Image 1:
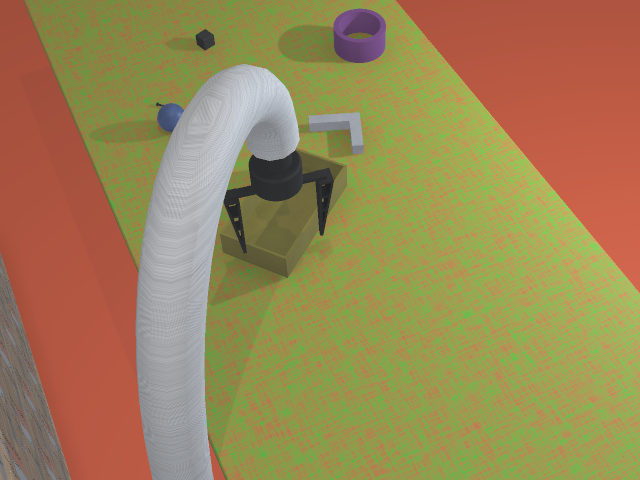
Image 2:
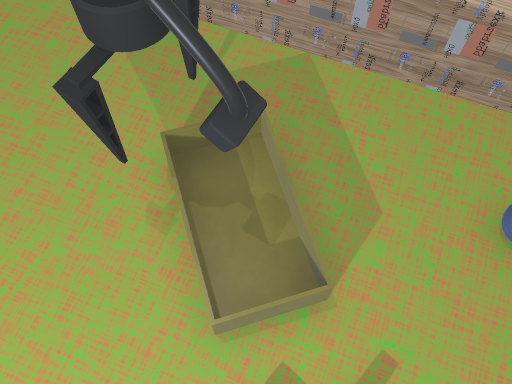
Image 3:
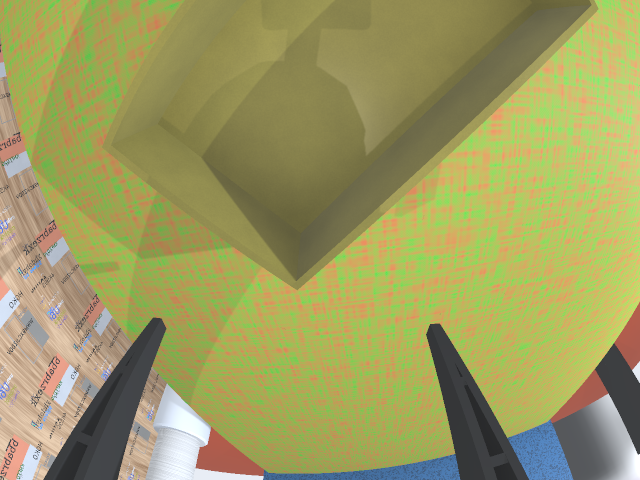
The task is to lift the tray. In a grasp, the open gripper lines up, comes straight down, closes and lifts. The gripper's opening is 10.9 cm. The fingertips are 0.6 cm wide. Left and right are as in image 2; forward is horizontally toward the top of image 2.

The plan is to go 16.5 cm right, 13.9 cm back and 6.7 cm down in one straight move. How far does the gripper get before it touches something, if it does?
About 11.4 cm
